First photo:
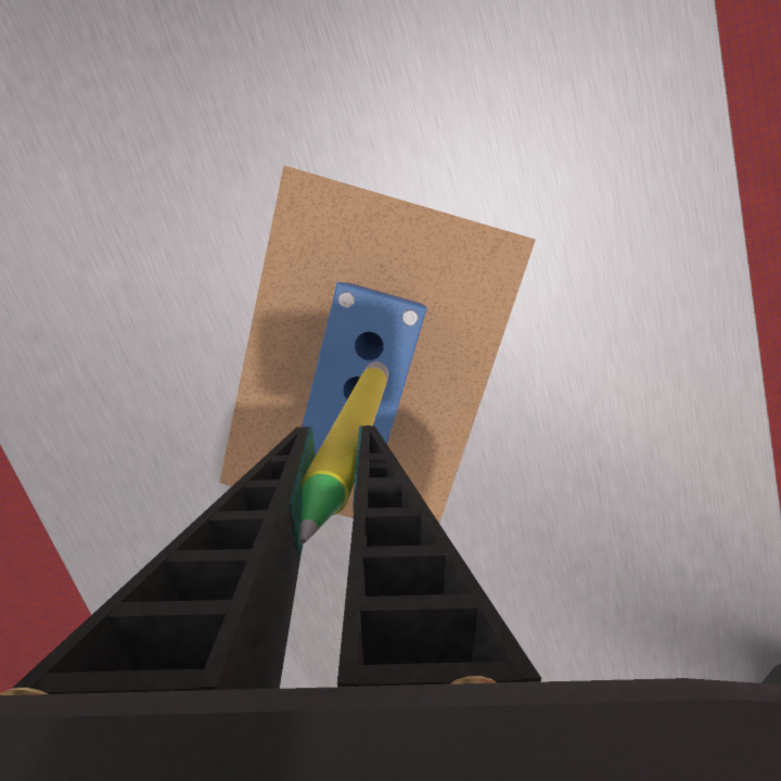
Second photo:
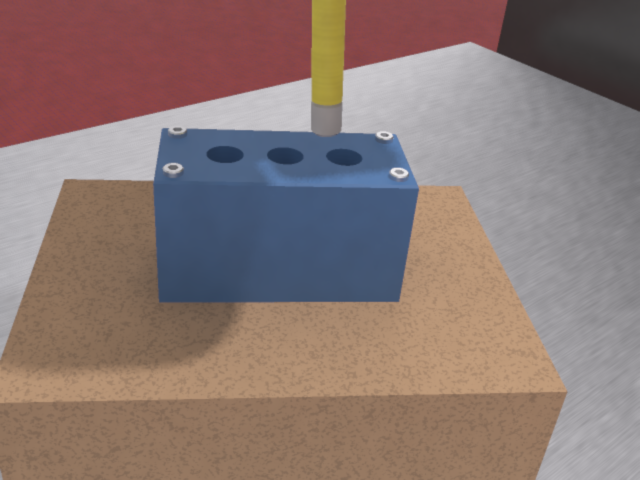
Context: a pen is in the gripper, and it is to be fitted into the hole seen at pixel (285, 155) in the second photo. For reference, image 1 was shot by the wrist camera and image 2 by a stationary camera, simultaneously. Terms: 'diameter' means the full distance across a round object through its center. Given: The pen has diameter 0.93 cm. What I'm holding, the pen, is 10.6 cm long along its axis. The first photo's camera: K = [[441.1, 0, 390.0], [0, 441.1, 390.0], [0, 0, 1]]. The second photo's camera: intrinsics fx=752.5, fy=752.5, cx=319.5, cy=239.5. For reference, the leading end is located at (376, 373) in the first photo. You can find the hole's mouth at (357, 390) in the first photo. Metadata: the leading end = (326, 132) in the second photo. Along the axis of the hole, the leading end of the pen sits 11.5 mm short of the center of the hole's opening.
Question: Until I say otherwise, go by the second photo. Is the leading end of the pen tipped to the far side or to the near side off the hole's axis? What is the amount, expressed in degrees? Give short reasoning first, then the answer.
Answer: Leading end at (326, 132)
30 mm back along its center line: (328, 34)
If it were straight, that would be at (335, 35)
The difference has a component of 0.8 px to the far side
At about 1.15 px/mm, that's 0.8 / 1.15 = 0.7 mm
Its back end leans asin(0.7 / 30) = 1° that way, so its leading end points to the near side
Answer: near side, 1°

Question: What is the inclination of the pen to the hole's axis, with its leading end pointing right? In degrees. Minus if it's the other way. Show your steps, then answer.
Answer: Leading end at (326, 132)
30 mm back along its center line: (328, 34)
If it were straight, that would be at (335, 35)
The difference has a component of 7.0 px left
At about 3.53 px/mm, that's 7.0 / 3.53 = 2.0 mm
Its back end leans asin(2.0 / 30) = 4° that way, so its leading end points right
Answer: +4

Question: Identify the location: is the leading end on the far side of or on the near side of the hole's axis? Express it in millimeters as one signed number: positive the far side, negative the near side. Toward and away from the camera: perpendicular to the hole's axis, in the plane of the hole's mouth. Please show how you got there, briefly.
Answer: The second photo: leading end at (326, 132), hole at (285, 155)
The first photo: leading end at (376, 373), hole at (357, 390)
Let g be the gap along the axis, d the offset away from the second photo's camera, and s the offset to the right in the second photo
s ≈ 12.1 mm
In the second photo it looks 8.0 mm out along the axis: 0.89 g + 0.46 d - 0.01 s = 8.0
In the first photo it looks 4.1 mm across the axis (right is positive): -1.0 d - 0.03 s = 4.1
Solving: g = 11.4 mm, d = -4.5 mm
Answer: -4.5

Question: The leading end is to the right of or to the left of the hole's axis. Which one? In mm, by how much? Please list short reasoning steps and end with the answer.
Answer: Leading end at (326, 132), hole at (285, 155)
Gap along the axis ≈ 11.5 mm
Pushed straight in, it lands at (323, 165)
Its miss has a component of 38.4 px right
Scale that way ≈ 3.17 px/mm
Offset = 38.4 / 3.17 = 12.1 mm
Answer: right, 12.1 mm
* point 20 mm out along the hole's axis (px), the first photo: (351, 402)
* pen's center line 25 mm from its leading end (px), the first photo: (368, 391)
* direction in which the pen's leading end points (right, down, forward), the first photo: [0.08, -0.28, 0.96]
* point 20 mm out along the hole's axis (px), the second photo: (288, 96)
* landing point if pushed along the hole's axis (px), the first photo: (378, 367)

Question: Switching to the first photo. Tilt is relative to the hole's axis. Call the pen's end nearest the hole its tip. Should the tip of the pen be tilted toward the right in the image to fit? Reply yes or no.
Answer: no

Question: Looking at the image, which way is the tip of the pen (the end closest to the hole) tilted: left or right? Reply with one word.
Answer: right

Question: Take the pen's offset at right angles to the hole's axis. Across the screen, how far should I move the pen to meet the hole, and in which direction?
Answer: 8.8 mm to the left

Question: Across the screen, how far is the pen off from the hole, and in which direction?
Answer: 8.8 mm to the right
